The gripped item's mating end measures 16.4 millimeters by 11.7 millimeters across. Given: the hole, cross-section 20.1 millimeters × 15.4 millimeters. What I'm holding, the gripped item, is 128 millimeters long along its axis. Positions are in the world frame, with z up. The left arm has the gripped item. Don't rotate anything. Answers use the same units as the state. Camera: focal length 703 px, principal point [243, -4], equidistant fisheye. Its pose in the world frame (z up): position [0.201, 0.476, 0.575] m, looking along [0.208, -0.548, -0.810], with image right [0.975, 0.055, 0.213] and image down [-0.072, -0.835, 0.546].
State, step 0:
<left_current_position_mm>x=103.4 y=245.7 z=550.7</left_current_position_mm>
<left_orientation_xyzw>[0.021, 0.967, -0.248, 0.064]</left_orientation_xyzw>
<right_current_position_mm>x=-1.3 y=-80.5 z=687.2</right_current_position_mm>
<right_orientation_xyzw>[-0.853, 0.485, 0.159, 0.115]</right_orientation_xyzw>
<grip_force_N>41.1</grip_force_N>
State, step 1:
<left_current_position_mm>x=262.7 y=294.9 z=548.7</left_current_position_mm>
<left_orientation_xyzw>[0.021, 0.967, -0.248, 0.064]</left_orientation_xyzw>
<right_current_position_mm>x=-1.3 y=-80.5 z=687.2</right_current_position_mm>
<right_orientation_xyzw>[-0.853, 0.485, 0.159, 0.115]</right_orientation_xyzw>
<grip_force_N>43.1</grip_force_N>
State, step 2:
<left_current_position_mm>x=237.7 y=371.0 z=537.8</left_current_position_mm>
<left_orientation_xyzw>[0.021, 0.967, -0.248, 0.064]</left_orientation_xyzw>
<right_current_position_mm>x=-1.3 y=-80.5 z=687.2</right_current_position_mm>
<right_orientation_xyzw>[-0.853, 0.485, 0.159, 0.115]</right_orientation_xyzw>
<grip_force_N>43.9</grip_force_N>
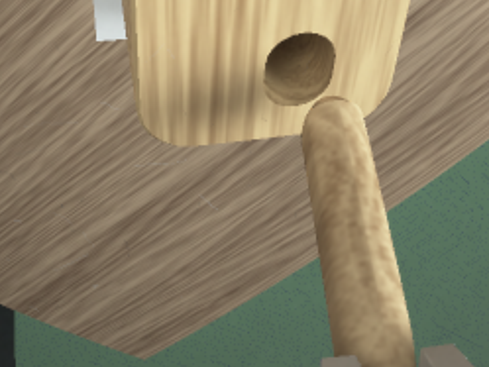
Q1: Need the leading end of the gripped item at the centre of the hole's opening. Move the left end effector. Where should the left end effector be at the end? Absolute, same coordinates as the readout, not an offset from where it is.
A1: x=234.2 y=373.8 z=527.5

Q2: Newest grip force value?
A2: 43.9 N

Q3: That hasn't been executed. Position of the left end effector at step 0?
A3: x=103.4 y=245.7 z=550.7

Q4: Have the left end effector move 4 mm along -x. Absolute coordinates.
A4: x=233.7 y=371.0 z=537.8
